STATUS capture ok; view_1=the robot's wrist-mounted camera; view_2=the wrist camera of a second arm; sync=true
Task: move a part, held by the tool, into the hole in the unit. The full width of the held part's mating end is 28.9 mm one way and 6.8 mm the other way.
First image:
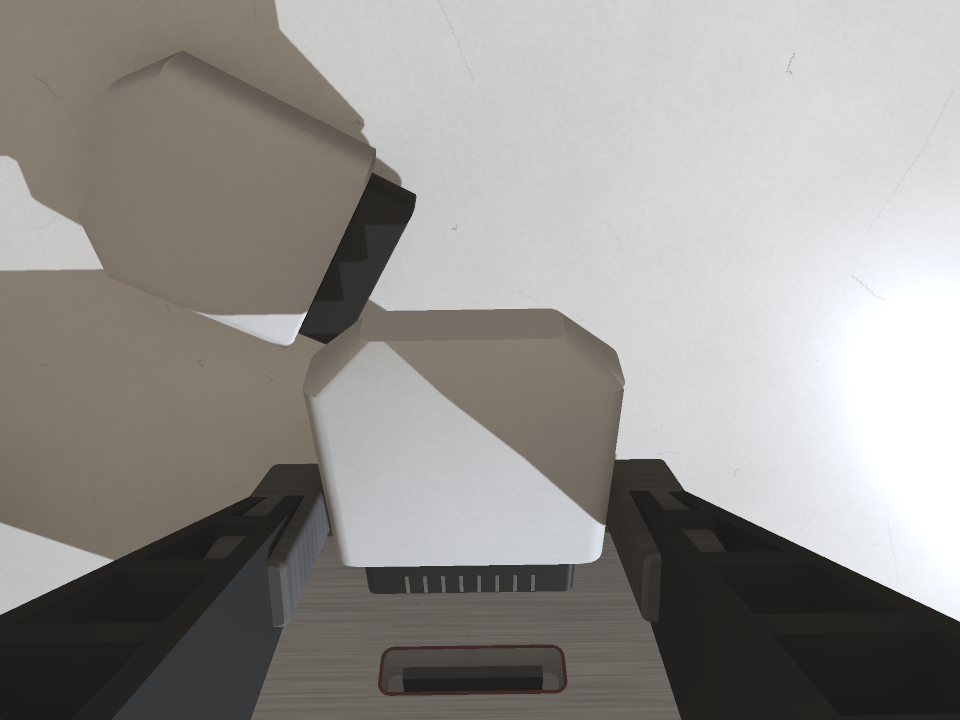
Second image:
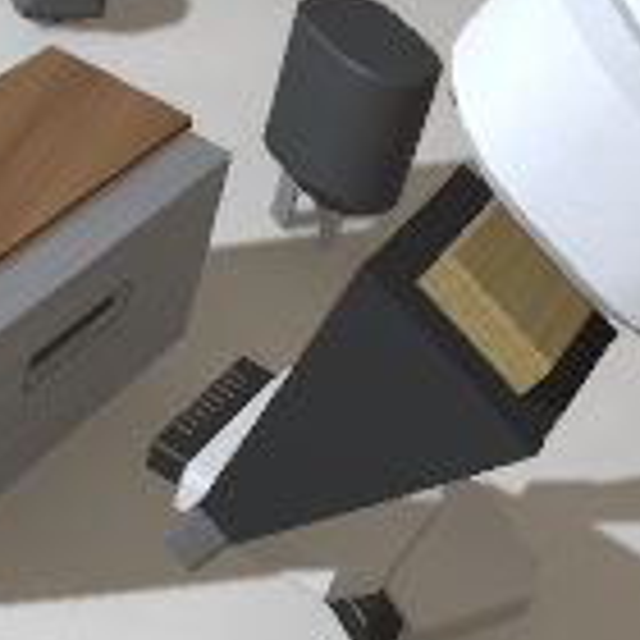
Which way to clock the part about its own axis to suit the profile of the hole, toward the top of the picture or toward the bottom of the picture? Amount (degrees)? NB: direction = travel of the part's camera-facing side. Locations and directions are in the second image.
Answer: 0°
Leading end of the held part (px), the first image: x=470, y=573
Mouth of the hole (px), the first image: x=472, y=669
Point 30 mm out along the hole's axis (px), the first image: x=468, y=550
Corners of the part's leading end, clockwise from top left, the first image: x=373, y=556, x=568, y=553, x=573, y=592, x=367, y=595
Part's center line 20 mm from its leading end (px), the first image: x=467, y=474
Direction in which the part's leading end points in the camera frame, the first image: [0.01, 0.81, 0.59]
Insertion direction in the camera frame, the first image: [0.01, 0.81, 0.59]
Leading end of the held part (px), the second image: x=195, y=409
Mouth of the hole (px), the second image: x=78, y=335
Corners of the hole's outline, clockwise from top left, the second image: x=29, y=360, x=130, y=280, x=123, y=311, x=23, y=392
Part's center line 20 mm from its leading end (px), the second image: x=295, y=470
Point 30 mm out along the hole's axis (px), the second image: x=222, y=424
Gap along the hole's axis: 25 mm
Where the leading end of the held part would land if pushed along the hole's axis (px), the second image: x=77, y=335
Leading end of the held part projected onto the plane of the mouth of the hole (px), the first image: x=473, y=669
